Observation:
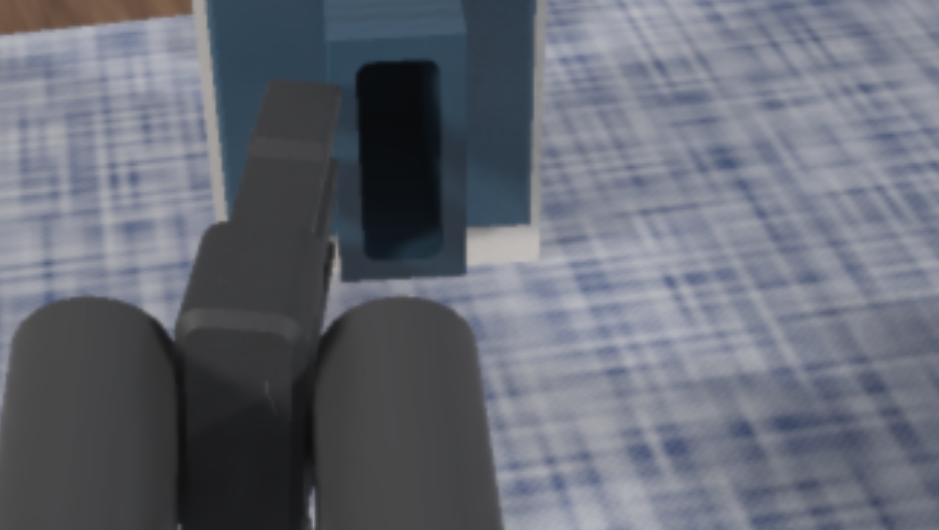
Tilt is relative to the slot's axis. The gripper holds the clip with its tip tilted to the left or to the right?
The tip is tilted to the right.
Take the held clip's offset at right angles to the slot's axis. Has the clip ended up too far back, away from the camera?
No
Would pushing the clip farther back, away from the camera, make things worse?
No
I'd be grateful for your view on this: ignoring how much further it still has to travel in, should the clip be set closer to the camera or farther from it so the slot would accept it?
farther
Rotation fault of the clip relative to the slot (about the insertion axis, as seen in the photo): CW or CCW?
CW
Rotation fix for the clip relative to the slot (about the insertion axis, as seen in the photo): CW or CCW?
CCW
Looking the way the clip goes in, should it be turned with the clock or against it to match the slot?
Against it
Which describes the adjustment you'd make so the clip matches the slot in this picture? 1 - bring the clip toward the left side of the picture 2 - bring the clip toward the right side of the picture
2
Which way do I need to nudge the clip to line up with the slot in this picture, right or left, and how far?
Right, 9.7 mm
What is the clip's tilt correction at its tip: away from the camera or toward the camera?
The tip needs 3° toward the camera.
